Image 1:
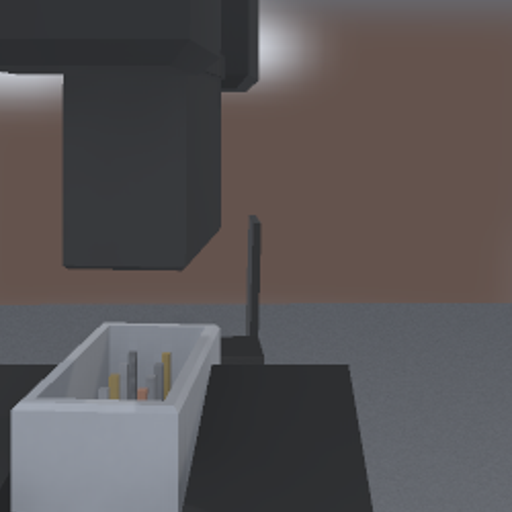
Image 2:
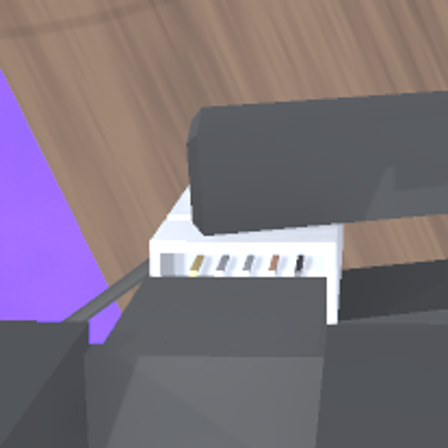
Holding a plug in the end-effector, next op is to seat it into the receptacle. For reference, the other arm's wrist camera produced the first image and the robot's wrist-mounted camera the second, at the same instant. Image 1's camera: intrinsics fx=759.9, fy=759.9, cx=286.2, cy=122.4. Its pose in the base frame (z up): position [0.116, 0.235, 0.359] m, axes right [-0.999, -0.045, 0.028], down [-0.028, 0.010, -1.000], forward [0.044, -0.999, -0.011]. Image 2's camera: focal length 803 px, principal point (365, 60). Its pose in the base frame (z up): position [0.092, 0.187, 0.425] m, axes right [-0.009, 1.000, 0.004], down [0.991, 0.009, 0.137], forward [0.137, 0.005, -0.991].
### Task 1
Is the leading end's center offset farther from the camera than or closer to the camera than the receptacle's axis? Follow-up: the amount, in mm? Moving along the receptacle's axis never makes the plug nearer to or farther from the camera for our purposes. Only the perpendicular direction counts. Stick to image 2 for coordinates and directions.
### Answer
1.9 mm closer
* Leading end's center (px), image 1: (152, 248)
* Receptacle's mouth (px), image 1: (132, 357)
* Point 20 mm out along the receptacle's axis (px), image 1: (134, 110)
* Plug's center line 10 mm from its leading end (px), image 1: (153, 122)
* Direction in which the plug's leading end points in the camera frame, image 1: [-0.01, 1.00, 0.01]
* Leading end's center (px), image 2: (237, 315)
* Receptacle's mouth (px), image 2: (243, 291)
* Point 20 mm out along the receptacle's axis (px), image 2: (209, 392)
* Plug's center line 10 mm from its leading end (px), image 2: (219, 368)
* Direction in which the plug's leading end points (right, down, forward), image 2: [0.00, -0.16, 0.99]
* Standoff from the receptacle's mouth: 9.0 mm
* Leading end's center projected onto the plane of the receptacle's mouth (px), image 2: (249, 277)
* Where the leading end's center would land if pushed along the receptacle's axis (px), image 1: (152, 360)
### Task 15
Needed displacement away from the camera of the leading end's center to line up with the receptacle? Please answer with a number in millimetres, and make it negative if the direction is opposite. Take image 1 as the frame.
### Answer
1.2
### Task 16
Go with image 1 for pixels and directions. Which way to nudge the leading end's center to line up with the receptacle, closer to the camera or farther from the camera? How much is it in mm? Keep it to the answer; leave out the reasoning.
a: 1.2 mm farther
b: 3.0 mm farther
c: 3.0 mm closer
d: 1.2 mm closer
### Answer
a
